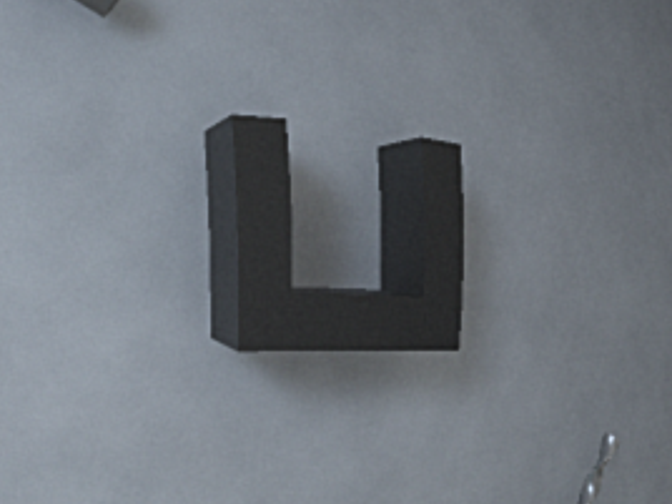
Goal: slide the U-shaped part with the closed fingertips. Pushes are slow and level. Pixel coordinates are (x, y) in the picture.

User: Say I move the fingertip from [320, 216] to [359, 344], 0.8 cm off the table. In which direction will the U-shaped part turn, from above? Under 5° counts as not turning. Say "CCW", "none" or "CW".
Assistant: none
